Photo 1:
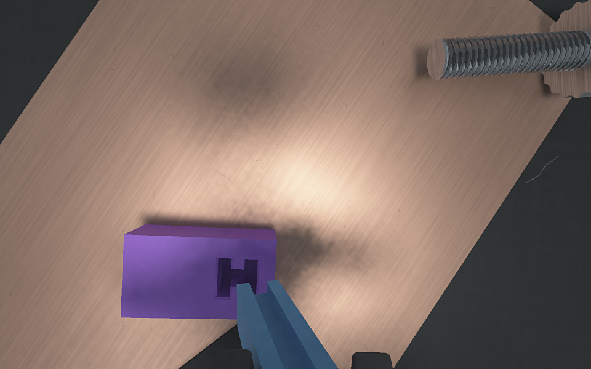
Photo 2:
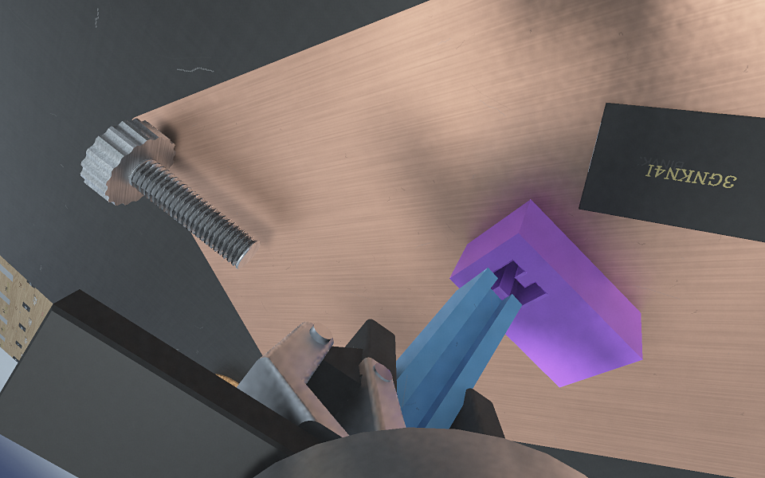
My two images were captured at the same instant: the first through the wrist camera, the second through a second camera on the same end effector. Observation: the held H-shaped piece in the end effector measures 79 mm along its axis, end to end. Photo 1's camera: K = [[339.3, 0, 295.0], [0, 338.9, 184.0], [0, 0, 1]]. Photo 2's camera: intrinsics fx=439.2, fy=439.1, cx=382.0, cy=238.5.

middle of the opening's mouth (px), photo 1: x=237, y=278
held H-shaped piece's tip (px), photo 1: x=257, y=302
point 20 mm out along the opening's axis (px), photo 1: x=233, y=294
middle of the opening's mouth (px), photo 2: x=511, y=288
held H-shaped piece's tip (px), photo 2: x=488, y=296
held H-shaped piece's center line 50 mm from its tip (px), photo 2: x=425, y=384
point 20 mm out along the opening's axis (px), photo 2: x=500, y=320
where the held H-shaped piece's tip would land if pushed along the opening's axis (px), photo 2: x=499, y=267
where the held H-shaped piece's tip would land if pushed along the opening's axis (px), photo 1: x=258, y=286

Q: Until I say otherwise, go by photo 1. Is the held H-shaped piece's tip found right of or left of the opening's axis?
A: right

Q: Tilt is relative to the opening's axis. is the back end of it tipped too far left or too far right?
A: right

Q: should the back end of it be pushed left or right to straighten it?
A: left

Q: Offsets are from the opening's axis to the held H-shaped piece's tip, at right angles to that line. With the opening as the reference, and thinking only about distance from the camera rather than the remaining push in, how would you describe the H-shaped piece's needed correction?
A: Closer to the camera

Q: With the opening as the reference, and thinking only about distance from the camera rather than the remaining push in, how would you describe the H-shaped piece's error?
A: Further from the camera than the target

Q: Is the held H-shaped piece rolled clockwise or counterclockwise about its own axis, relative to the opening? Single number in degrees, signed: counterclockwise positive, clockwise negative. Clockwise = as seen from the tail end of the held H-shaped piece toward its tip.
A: 4

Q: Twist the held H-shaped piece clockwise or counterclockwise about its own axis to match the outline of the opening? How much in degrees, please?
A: clockwise, 4°
